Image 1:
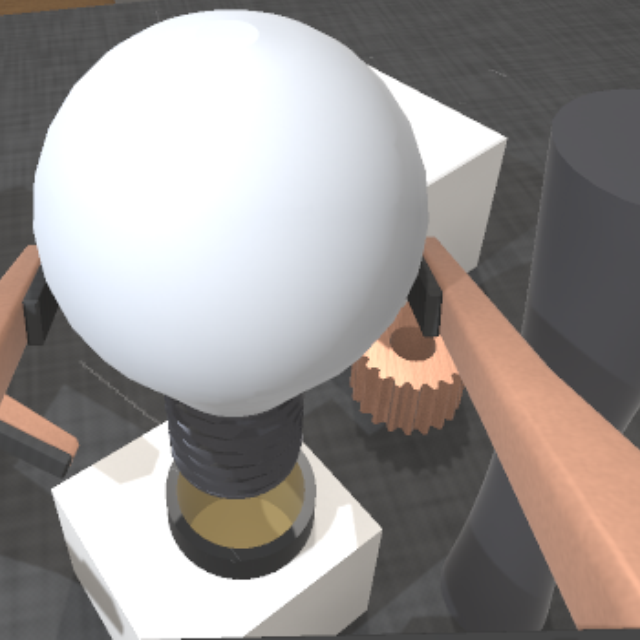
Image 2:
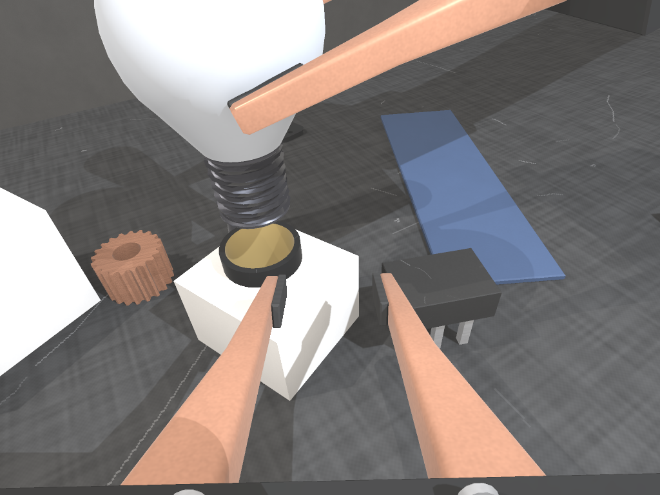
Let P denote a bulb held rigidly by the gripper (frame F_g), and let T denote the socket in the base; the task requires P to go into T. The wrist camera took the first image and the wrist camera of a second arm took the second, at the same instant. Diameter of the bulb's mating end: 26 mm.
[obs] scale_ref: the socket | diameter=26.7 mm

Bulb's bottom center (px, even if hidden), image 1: (235, 442)
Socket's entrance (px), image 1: (240, 486)
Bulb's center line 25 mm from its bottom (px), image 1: (234, 357)
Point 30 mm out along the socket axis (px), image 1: (239, 396)
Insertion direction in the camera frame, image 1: [0.01, 0.78, 0.62]
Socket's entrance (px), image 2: (259, 244)
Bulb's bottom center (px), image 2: (255, 208)
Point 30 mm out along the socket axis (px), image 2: (245, 177)
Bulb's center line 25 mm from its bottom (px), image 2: (242, 144)
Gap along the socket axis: 17 mm
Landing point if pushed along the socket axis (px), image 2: (262, 244)
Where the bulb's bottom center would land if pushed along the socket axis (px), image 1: (236, 490)
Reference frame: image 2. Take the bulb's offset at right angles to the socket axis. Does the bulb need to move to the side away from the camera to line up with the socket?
Yes
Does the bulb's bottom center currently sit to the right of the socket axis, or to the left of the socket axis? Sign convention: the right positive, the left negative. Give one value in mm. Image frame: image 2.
+1
